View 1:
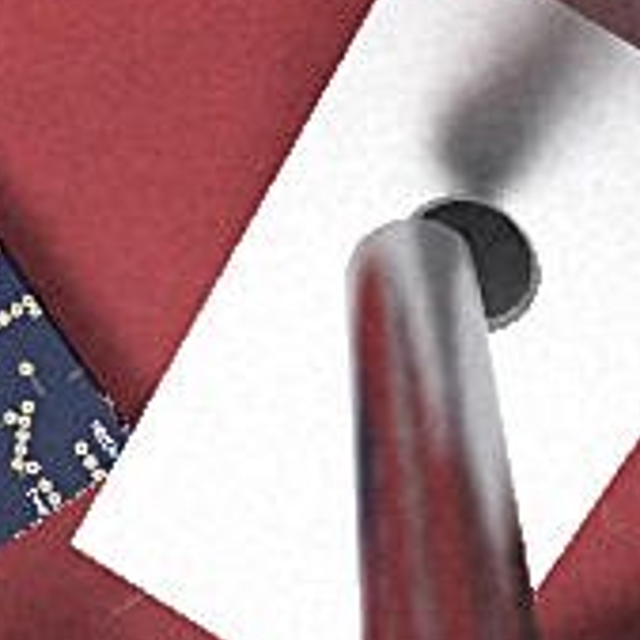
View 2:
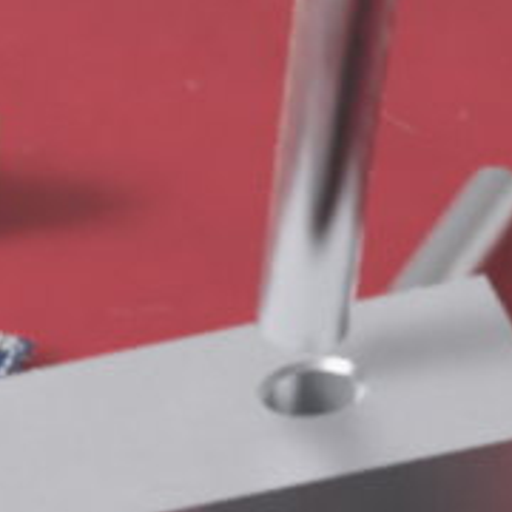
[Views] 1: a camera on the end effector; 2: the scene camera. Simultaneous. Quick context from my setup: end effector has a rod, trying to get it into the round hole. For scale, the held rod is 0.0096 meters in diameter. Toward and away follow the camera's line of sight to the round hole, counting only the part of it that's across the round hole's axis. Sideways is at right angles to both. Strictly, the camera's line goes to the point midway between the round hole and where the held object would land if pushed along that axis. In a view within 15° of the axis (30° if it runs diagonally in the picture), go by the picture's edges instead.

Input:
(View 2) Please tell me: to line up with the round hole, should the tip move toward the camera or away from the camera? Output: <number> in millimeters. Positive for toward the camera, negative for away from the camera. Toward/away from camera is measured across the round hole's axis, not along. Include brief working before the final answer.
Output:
View 2: tip at (302, 327), round hole at (312, 387)
View 1: tip at (409, 272), round hole at (465, 265)
Let g be the gap along the axis, d the offset away from view 2's camera, and s the offset to the right in view 2
s ≈ -0.2 mm
In view 2 it looks 6.4 mm out along the axis: 0.86 g + 0.52 d = 6.4
In view 1 it looks -3.4 mm across the axis (right is positive): -0.98 d + 0.22 s = -3.4
Solving: g = 5.4 mm, d = 3.4 mm
Answer: 3.4

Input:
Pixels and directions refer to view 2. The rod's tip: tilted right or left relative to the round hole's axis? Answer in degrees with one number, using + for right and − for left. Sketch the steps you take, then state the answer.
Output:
Tip at (302, 327)
30 mm back along its center line: (332, 106)
If it were straight, that would be at (266, 71)
The difference has a component of 59.5 px right
At about 10.23 px/mm, that's 59.5 / 10.23 = 5.8 mm
Its back end leans asin(5.8 / 30) = 11° that way, so its tip points left
Answer: -11

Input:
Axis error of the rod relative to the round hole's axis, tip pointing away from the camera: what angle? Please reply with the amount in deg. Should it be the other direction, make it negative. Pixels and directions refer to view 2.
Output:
14
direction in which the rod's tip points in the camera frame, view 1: [-0.07, -0.26, 0.96]
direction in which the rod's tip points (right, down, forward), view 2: [0.03, 0.71, 0.70]
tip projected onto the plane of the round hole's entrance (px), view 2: (308, 371)
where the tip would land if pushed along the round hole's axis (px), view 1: (428, 238)

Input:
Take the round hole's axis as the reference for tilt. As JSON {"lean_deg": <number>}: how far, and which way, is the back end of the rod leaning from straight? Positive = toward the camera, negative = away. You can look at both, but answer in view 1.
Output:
{"lean_deg": 9}
